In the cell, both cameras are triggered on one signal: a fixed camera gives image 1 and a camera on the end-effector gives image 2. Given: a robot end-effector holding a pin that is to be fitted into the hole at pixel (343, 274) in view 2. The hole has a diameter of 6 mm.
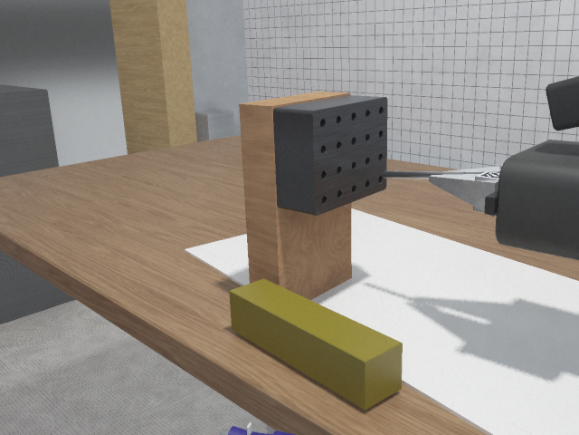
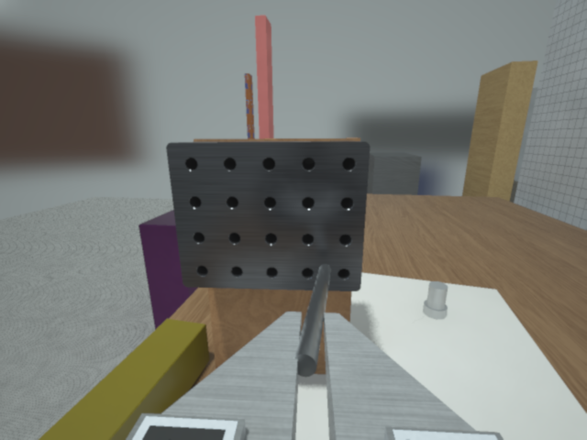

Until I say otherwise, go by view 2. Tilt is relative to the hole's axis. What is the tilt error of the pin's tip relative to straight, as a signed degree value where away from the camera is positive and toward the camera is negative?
+9°
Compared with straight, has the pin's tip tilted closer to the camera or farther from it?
Farther from the camera.
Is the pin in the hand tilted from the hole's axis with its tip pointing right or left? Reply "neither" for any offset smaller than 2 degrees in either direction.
Right
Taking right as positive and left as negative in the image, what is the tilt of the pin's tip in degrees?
5°
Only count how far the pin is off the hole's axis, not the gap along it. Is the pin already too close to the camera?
Yes
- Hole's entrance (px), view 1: [380, 179]
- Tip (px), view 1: [383, 174]
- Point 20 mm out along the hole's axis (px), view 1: [402, 182]
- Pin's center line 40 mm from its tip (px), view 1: [424, 175]
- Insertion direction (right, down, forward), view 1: [-0.75, -0.17, 0.64]
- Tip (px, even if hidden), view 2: [325, 268]
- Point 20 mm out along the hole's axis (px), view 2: [348, 294]
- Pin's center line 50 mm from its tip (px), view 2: [314, 317]
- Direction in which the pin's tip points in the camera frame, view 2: [0.17, -0.14, 0.97]
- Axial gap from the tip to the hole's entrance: 8.7 mm
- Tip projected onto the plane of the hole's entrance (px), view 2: [324, 260]
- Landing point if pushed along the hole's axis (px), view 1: [373, 173]
